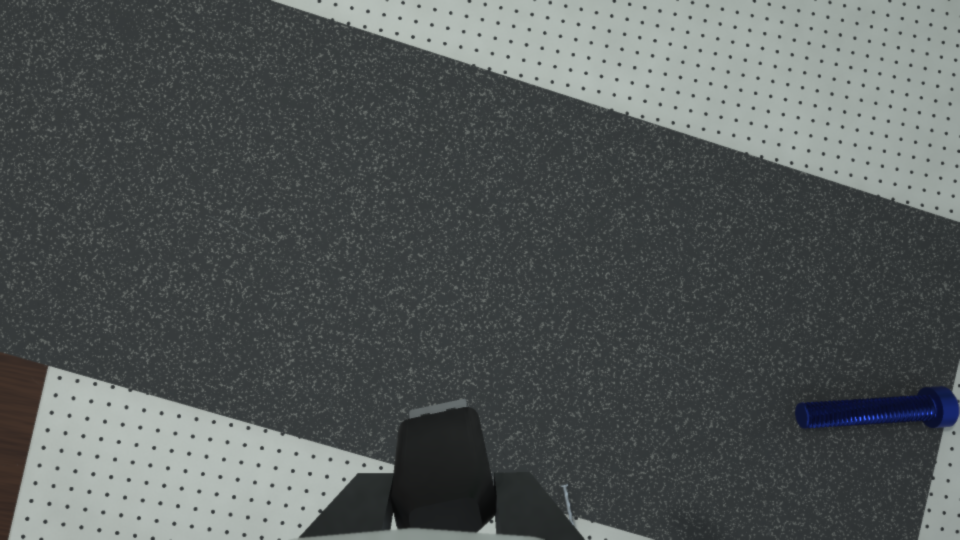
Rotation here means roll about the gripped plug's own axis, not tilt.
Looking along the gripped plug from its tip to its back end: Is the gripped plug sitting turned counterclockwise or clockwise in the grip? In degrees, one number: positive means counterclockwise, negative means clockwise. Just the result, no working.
-11

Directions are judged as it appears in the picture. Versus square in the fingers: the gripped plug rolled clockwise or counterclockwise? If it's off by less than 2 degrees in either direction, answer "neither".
counterclockwise

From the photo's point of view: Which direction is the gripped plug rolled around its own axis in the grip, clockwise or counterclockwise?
counterclockwise
